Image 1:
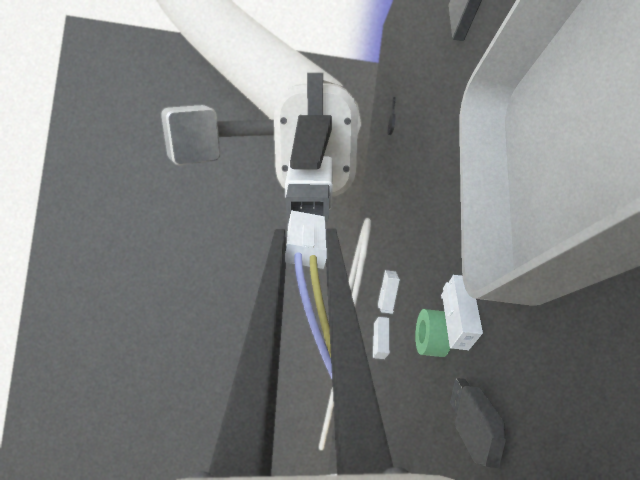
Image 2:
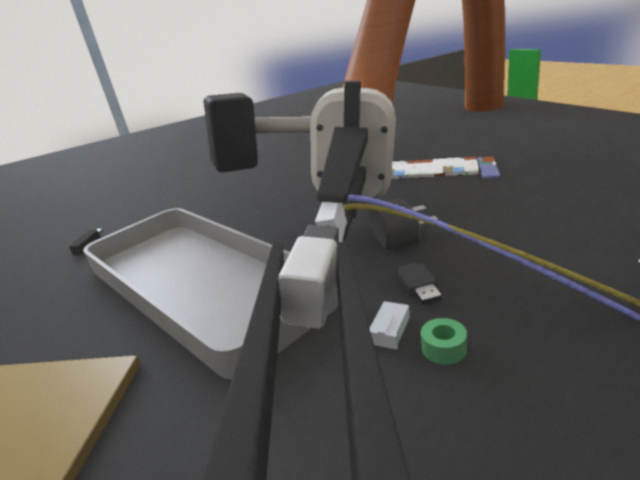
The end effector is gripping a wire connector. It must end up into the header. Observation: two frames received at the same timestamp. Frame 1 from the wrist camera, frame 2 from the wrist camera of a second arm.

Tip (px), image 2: (327, 234)
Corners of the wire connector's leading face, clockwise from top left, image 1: (291, 210), (324, 216), (320, 232), (288, 226)
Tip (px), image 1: (306, 221)
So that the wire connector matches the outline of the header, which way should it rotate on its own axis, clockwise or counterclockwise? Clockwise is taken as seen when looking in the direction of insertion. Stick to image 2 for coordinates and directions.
Counterclockwise
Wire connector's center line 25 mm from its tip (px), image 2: (334, 212)
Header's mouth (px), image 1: (307, 209)
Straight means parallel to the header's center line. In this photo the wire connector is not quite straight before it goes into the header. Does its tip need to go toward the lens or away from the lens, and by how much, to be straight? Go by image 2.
Away from the lens, 4.1°
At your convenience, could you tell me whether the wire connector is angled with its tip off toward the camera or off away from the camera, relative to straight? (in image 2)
Toward
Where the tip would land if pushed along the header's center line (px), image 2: (323, 245)
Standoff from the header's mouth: 10 mm
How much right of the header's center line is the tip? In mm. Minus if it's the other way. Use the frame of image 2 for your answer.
0
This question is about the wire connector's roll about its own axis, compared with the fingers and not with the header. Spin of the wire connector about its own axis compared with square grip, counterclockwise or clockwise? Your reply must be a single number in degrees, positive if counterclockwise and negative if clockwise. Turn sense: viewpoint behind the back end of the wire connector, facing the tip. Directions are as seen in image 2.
-12.7
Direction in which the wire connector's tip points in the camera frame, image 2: [-0.15, 0.46, -0.88]
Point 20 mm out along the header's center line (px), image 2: (331, 224)
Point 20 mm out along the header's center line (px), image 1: (304, 234)
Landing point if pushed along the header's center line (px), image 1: (307, 209)
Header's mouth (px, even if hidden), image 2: (323, 245)
